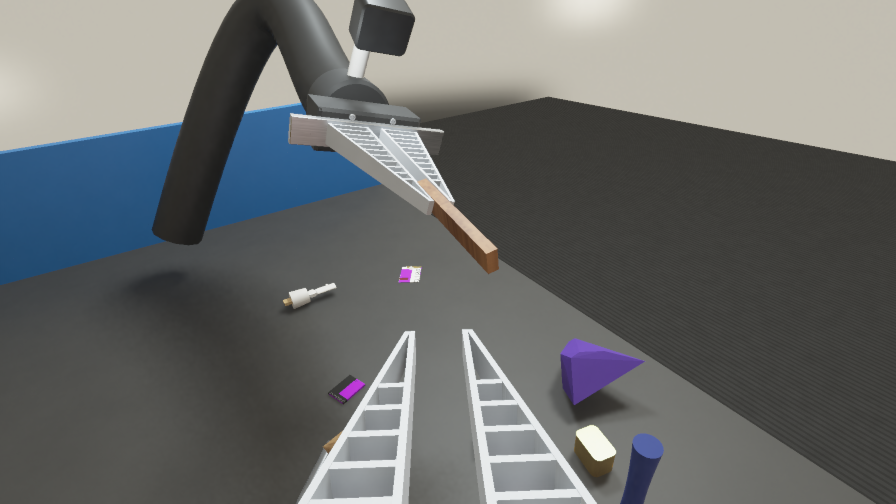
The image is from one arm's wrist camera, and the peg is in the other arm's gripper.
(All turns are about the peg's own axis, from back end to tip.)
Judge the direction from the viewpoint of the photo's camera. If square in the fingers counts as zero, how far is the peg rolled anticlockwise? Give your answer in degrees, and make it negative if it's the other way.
24
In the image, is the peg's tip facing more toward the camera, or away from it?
toward
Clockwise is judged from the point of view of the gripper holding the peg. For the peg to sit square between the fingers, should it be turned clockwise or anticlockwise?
anticlockwise
